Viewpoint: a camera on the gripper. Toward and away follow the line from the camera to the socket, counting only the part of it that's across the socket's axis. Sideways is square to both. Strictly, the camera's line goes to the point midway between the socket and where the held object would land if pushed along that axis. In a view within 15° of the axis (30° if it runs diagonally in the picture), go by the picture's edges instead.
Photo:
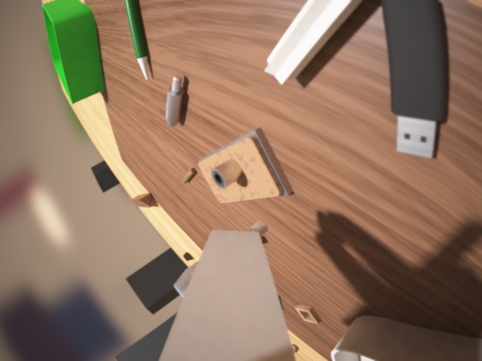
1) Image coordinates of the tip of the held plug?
(264, 225)
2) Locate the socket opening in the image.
(218, 178)
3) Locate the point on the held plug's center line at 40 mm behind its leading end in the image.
(184, 290)
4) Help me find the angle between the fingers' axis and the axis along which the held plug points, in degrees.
43 deg
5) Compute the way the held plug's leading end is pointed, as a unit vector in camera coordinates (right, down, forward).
[0.71, -0.46, 0.53]
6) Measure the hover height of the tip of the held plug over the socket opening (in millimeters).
11.0 mm
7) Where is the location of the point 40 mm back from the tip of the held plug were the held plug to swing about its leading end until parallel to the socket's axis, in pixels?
(183, 290)
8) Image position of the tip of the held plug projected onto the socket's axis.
(202, 189)
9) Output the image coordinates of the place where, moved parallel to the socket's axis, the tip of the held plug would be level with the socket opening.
(281, 210)
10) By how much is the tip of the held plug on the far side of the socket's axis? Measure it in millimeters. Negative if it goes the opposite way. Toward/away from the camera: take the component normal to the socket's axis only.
-29.4
